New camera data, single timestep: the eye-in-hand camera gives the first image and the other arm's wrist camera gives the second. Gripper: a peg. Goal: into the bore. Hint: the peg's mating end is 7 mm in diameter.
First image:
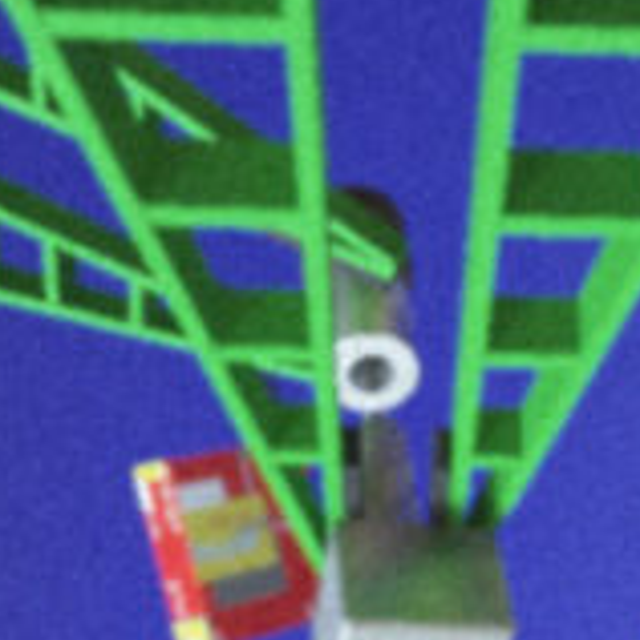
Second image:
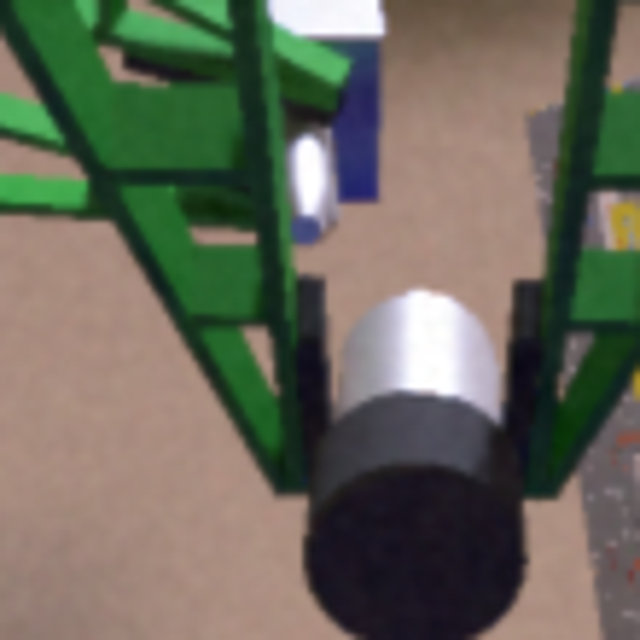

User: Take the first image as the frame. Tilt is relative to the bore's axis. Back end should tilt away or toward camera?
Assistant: away
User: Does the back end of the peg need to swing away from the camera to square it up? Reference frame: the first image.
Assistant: Yes
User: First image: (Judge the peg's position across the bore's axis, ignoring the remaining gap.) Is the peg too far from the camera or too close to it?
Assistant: Too close to the camera, by 11.6 mm.
